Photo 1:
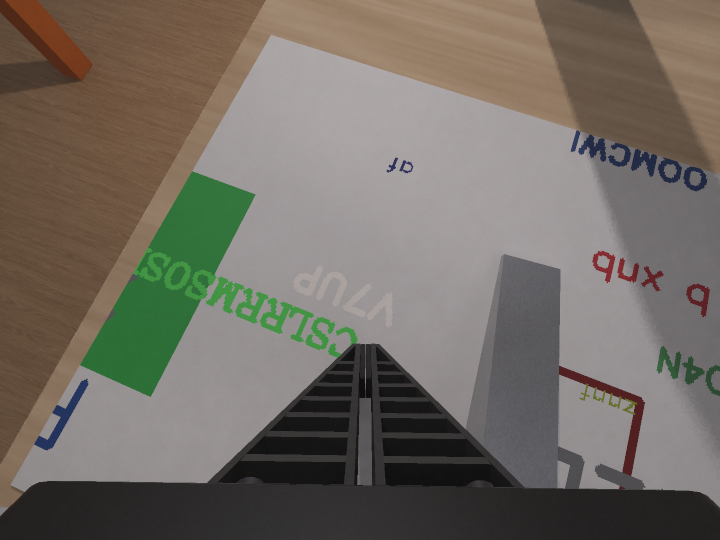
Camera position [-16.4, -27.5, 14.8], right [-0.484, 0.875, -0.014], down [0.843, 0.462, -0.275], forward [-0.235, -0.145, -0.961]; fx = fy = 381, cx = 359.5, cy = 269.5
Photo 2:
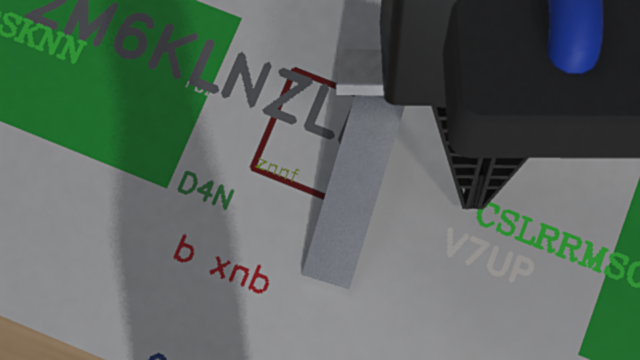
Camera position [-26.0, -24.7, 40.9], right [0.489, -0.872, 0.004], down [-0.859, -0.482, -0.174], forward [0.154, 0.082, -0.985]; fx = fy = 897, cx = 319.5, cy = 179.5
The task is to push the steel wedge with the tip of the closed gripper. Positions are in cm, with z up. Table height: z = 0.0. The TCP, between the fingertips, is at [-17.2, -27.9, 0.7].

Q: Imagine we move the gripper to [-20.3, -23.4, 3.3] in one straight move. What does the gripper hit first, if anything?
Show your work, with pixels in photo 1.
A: Path of the gripper's tip: [365, 352] to [547, 331]
Height above the table: 0.7 cm to 3.3 cm
Nothing is in the way.
Answer: Nothing
